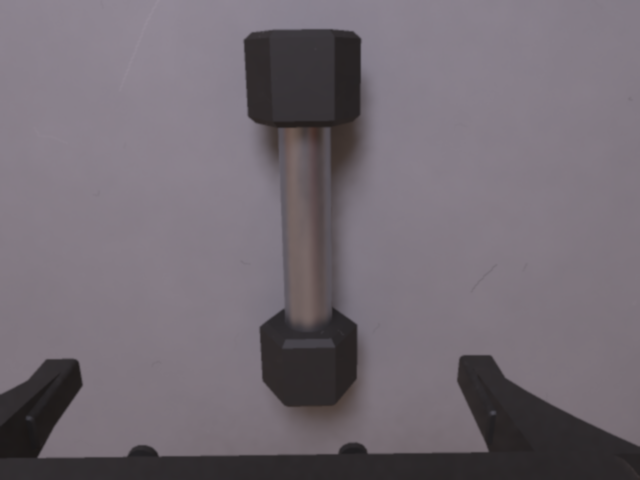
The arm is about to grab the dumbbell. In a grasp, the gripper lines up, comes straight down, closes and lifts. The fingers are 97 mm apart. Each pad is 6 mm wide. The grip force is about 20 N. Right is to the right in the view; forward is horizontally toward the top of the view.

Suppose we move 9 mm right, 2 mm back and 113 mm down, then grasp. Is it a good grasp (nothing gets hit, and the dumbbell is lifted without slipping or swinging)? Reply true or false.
false

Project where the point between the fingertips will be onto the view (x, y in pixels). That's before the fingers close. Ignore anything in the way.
(307, 237)

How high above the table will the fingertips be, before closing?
34 mm

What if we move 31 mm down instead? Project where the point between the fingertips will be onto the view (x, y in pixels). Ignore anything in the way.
(276, 316)

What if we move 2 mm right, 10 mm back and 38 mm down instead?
(285, 333)

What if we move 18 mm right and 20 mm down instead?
(335, 331)

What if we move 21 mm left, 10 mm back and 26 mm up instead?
(169, 477)

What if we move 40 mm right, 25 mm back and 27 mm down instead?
(401, 390)

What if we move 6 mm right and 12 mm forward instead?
(294, 330)

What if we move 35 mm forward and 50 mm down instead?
(278, 191)

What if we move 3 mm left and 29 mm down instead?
(266, 319)
